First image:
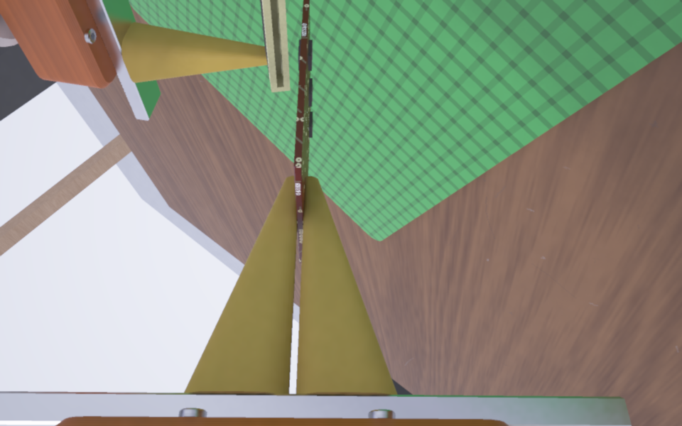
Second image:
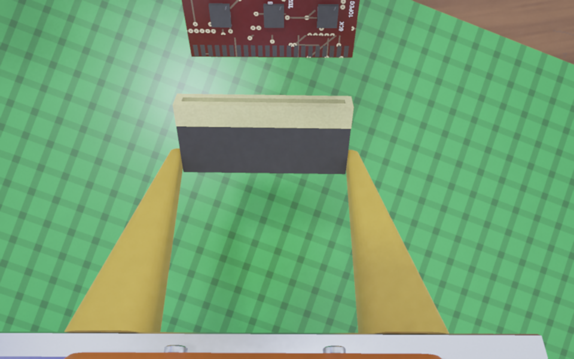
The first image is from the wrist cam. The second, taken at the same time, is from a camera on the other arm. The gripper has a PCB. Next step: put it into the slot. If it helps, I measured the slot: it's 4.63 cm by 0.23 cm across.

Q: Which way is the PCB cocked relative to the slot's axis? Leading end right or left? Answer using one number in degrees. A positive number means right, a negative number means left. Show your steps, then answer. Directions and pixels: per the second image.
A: Leading end at [272, 56]
10 mm back along its center line: [271, 24]
If it were straight, that would be at [271, 21]
The difference has a component of 0.6 px left
At about 3.71 px/mm, that's 0.6 / 3.71 = 0.2 mm
Its back end leans asin(0.2 / 10) = 1° that way, so its leading end points right
Answer: 1
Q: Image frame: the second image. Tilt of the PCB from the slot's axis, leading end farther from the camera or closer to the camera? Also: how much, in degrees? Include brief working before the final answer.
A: Leading end at [272, 56]
10 mm back along its center line: [271, 24]
If it were straight, that would be at [271, 21]
The difference has a component of 2.3 px closer to the camera
At about 1.33 px/mm, that's 2.3 / 1.33 = 1.7 mm
Its back end leans asin(1.7 / 10) = 10° that way, so its leading end points farther from the camera
Answer: farther, 10°
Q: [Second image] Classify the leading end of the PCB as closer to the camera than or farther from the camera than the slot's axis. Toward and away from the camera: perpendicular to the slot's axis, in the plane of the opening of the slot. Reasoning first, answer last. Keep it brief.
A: The second image: leading end at [272, 56], slot at [263, 100]
The first image: leading end at [307, 58], slot at [276, 33]
Let g be the gap along the axis, d the offset away from the second image's camera, and s the offset to the right in the second image
s ≈ 2.5 mm
In the second image it looks 12.4 mm out along the axis: 0.87 g + 0.48 d - 0.01 s = 12.4
In the first image it looks 7.9 mm across the axis (right is positive): 1.0 d - 0.04 s = 7.9
Solving: g = 9.9 mm, d = 8.0 mm
Answer: farther
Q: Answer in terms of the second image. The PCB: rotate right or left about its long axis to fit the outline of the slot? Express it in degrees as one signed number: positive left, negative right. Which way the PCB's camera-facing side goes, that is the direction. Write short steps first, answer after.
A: Across its leading end, its midline runs from [193, 55] to [350, 56]
Matched to the slot, that would run from [193, 55] to [350, 56]
So it's rolled about 0°
Answer: 0
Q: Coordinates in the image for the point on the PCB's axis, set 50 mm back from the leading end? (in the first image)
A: [301, 197]
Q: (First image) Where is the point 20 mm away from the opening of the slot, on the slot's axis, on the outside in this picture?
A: [284, 80]
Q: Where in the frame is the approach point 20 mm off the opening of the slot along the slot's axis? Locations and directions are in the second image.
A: [262, 31]
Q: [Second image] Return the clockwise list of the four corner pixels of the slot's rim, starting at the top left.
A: [182, 97], [344, 99], [345, 103], [181, 101]
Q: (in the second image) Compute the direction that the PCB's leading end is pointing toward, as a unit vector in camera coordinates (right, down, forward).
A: [-0.01, 0.66, 0.75]
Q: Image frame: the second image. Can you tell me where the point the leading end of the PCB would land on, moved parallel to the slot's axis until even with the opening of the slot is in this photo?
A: [272, 87]
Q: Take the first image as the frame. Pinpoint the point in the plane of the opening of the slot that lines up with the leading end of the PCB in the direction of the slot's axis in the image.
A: [303, 36]
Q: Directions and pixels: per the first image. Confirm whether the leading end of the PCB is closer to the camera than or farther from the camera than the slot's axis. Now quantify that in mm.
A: farther, 3.1 mm
